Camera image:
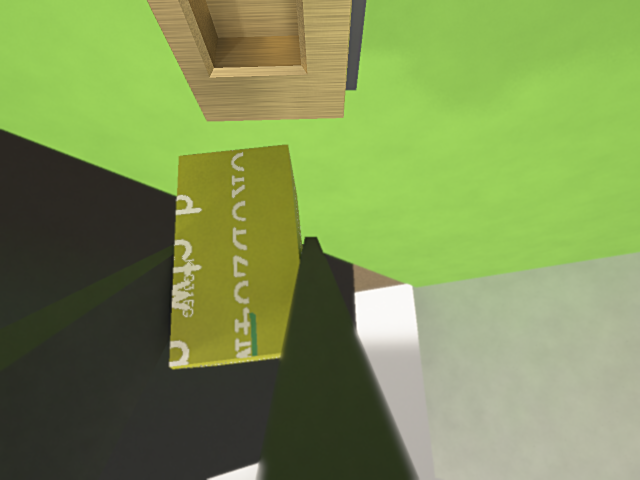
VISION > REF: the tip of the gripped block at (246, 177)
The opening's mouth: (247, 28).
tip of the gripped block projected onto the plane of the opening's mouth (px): (253, 82)
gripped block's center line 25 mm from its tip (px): (249, 253)
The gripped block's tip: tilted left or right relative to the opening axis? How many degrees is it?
left, 6°
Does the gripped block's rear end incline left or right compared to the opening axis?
right
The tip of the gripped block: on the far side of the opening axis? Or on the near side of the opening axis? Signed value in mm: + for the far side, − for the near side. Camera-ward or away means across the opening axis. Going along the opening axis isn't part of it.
19.4
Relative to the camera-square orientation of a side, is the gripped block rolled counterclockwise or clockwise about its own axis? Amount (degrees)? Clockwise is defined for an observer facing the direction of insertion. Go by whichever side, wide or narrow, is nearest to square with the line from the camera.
counterclockwise, 12°
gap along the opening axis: 38.8 mm
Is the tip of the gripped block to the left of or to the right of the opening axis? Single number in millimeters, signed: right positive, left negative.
3.3
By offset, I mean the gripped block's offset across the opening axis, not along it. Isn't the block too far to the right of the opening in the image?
Yes
